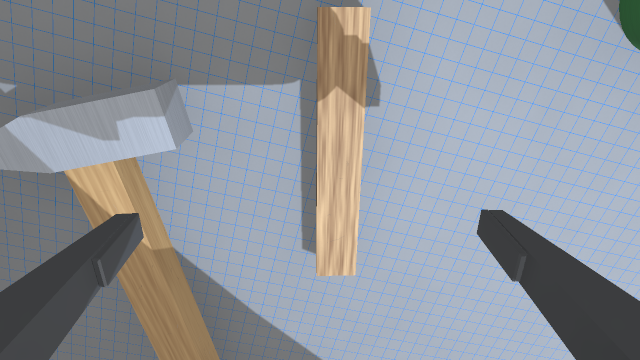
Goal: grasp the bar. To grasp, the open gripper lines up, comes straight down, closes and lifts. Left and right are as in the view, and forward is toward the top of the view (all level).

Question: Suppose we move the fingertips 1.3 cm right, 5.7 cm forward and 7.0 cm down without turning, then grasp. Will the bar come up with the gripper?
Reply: Yes

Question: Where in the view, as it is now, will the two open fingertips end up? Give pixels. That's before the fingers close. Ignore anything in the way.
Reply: [213, 20] and [464, 20]

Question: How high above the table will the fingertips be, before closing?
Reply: 0.7 cm
